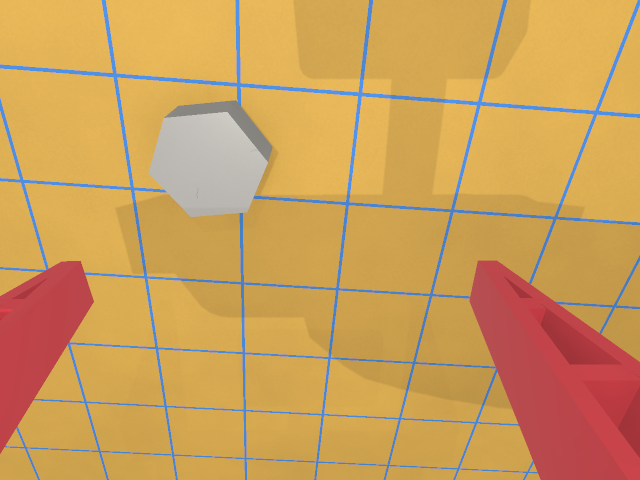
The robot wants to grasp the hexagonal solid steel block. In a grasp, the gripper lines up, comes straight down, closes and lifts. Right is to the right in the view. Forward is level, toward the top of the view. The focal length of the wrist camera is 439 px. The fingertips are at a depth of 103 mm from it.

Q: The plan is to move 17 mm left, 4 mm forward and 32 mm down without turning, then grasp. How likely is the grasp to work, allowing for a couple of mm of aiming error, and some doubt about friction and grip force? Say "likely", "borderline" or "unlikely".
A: unlikely

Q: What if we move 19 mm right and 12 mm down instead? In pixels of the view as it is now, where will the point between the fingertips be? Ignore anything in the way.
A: [357, 254]
